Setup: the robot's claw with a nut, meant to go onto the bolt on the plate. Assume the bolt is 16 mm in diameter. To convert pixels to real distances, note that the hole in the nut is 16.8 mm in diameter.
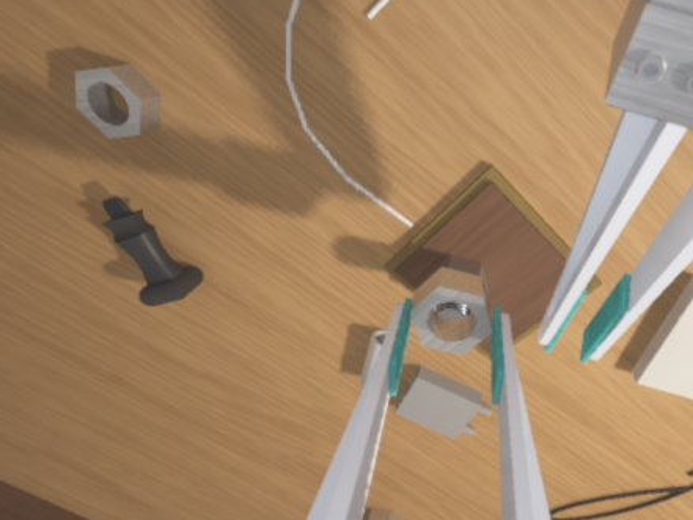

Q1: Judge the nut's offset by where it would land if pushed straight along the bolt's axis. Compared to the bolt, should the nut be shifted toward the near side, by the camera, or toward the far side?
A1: Toward the far side, 23.7 mm.
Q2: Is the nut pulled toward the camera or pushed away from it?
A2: pulled
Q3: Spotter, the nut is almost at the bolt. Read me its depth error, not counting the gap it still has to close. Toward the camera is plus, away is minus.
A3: +23.7 mm
